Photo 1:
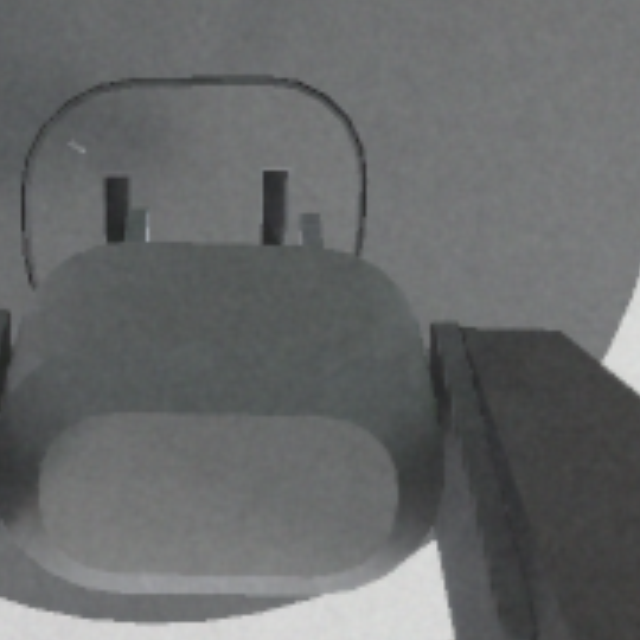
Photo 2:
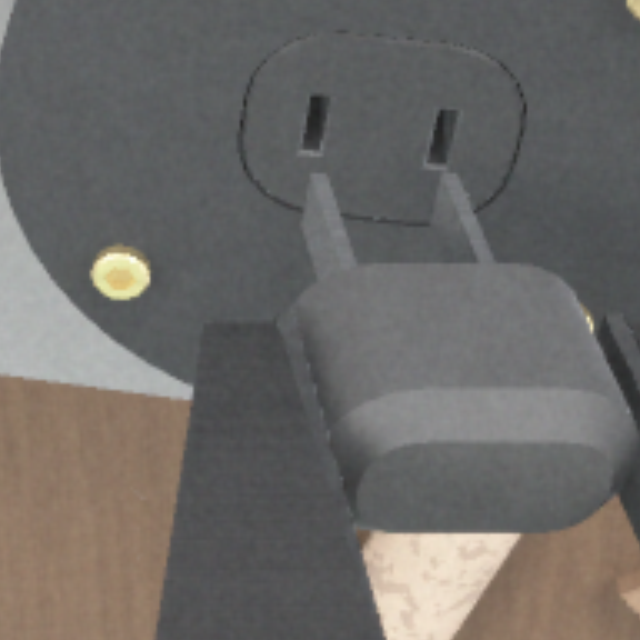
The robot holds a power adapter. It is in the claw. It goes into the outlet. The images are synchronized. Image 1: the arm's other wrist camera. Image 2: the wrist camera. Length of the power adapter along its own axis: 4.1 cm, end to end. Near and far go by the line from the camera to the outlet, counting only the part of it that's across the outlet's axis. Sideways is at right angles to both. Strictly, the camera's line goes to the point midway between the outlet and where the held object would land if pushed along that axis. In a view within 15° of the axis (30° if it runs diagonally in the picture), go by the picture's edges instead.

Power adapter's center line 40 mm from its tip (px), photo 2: (482, 483)
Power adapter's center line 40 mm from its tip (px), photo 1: (219, 492)
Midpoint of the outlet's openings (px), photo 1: (197, 215)
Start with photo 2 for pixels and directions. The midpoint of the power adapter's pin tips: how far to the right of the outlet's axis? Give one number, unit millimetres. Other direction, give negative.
0
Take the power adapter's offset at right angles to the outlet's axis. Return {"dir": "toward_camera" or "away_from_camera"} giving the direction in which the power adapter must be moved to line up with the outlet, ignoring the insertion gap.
{"dir": "toward_camera"}
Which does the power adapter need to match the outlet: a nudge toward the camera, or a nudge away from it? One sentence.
It needs a nudge toward the camera.
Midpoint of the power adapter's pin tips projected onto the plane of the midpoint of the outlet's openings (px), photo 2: (377, 139)
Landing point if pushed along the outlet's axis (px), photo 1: (198, 204)
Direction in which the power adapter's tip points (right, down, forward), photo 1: [-0.07, -0.46, 0.89]
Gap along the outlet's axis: 10 mm
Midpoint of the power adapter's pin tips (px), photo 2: (377, 197)
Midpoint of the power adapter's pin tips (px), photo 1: (223, 249)
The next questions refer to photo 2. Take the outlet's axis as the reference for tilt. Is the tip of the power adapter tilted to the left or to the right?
The tip is tilted to the left.
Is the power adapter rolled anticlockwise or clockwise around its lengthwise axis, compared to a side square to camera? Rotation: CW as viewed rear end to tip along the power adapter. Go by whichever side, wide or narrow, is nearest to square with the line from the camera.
Clockwise
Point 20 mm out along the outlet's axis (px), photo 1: (250, 307)
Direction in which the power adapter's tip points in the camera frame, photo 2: [0.00, -0.63, 0.78]
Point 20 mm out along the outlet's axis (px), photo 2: (379, 248)
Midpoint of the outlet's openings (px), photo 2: (378, 132)
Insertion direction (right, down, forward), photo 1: [-0.27, -0.45, 0.85]
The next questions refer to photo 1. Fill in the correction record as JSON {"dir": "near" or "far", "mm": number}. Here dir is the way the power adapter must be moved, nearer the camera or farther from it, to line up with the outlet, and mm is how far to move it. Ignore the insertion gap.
{"dir": "far", "mm": 1}
